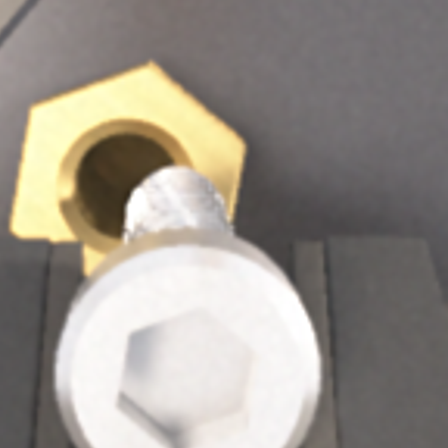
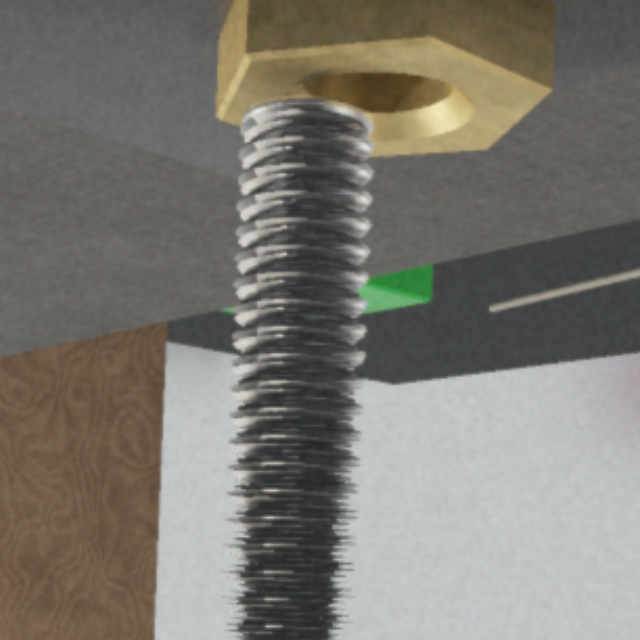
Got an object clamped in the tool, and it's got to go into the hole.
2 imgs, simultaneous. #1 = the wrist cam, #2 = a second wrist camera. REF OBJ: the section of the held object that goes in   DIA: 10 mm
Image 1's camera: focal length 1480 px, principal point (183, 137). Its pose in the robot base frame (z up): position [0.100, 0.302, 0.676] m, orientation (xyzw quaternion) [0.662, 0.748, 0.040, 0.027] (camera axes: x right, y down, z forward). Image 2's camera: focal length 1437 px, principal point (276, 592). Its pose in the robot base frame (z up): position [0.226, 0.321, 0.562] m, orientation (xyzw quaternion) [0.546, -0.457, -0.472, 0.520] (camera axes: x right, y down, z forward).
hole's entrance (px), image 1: (126, 188)
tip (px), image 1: (177, 214)
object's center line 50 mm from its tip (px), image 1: (184, 321)
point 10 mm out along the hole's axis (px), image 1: (123, 202)
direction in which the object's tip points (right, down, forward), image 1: [-0.01, -0.10, 1.00]
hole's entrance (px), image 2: (377, 108)
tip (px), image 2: (307, 117)
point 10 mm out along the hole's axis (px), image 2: (372, 241)
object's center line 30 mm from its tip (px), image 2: (291, 526)
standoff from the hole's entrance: 1.7 mm
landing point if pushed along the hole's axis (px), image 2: (308, 93)
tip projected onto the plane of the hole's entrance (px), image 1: (177, 211)
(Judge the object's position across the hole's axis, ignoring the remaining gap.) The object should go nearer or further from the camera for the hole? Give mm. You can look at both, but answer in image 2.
Further, 2.7 mm.
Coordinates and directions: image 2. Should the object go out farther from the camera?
Yes
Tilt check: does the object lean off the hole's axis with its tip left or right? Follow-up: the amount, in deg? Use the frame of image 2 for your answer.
0°
